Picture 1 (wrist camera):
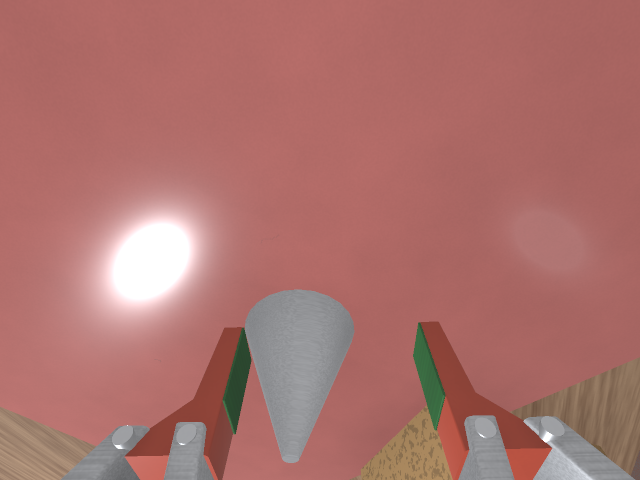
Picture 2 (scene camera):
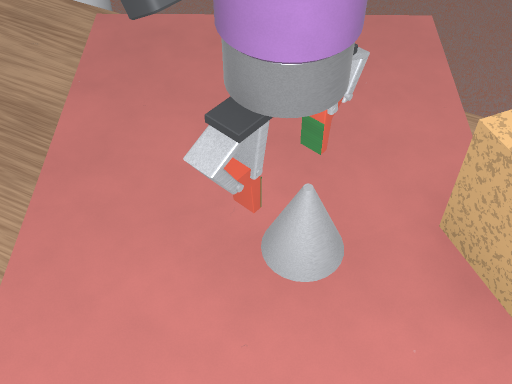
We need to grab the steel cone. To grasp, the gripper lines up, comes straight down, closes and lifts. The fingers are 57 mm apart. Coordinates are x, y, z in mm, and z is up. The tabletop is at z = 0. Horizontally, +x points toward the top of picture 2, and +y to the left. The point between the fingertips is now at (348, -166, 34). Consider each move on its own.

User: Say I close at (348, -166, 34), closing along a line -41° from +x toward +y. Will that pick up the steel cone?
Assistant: No.

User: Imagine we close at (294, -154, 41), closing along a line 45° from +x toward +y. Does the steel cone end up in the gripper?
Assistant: No.
